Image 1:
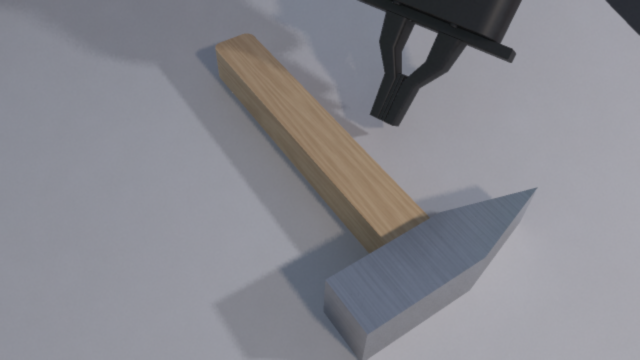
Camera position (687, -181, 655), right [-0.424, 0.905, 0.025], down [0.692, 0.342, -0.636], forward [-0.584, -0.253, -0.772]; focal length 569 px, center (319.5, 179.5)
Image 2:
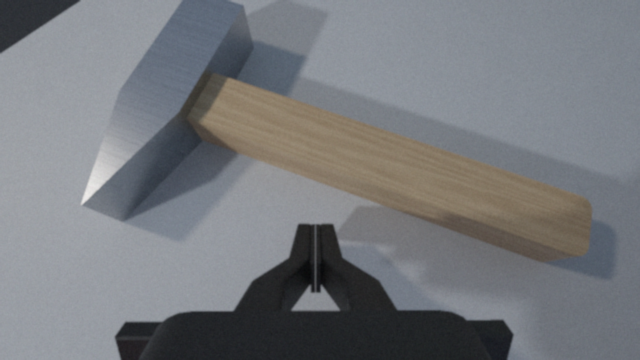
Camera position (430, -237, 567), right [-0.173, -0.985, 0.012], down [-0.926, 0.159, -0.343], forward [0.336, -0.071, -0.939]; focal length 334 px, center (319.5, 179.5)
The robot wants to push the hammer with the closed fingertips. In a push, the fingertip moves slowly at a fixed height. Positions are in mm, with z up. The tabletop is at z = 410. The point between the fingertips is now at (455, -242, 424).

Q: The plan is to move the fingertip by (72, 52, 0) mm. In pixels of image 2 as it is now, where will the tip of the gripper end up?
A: (185, 110)

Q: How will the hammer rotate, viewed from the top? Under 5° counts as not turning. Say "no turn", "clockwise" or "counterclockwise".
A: no turn

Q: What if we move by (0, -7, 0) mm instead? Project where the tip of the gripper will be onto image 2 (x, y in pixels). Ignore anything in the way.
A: (331, 234)
